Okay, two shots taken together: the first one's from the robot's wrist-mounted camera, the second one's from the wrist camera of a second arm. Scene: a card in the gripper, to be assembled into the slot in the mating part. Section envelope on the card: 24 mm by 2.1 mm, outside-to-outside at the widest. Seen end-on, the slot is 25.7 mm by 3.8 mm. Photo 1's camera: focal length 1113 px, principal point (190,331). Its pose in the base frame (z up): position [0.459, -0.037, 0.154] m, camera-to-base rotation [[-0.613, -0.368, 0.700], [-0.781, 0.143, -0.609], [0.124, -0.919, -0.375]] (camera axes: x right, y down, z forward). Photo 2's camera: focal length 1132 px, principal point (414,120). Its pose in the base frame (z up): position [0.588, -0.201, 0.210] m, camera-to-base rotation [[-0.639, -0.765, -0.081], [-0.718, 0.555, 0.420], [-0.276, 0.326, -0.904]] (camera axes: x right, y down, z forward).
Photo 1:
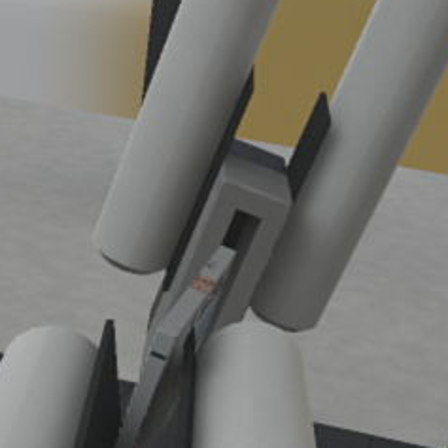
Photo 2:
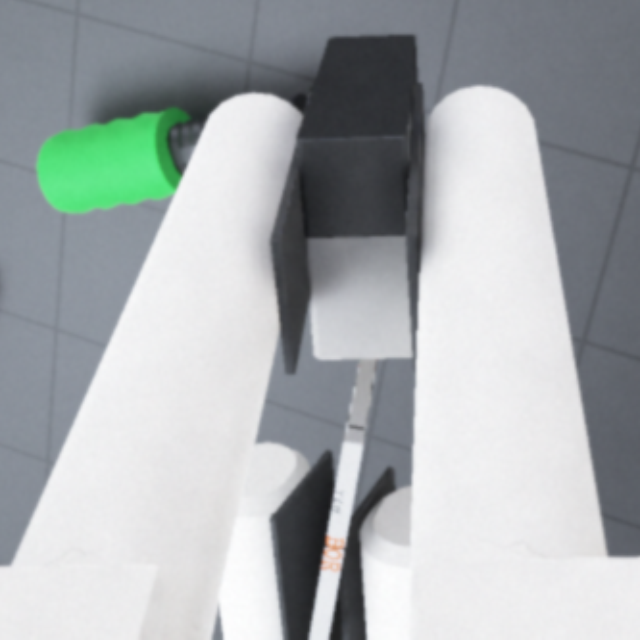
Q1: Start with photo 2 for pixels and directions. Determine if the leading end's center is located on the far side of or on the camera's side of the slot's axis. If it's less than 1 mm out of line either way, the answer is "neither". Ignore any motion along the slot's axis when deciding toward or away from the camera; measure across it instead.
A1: neither

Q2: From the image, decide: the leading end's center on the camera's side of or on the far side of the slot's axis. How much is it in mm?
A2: far side, 0.5 mm

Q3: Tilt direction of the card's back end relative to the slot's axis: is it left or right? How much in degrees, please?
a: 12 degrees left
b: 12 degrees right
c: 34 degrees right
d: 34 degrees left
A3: a

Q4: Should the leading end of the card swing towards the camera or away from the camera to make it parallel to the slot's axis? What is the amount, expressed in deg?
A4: away, 1 degree

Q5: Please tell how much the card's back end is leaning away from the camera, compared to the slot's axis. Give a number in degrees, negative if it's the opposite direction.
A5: +1

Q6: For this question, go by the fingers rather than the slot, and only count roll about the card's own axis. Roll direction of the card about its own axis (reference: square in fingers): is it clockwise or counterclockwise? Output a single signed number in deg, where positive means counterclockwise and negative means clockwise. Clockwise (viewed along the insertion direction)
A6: -22

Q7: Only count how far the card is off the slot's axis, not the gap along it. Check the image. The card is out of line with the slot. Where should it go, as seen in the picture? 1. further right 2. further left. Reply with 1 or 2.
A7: 1

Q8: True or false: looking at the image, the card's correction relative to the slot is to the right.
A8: True
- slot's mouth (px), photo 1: (213,295)
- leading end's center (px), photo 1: (196,331)
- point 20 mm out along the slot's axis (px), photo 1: (211,356)
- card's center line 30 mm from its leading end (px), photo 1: (133,426)
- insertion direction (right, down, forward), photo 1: [0.03, -0.41, 0.91]
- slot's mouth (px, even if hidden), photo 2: (375,280)
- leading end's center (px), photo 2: (365,379)
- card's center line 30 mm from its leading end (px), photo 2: (330,575)
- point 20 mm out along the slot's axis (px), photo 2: (384,427)
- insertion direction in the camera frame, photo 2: [-0.04, -0.93, -0.36]
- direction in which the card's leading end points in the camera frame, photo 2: [0.16, -0.92, -0.36]
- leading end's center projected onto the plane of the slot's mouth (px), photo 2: (358,279)
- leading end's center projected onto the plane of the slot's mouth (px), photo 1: (199,292)
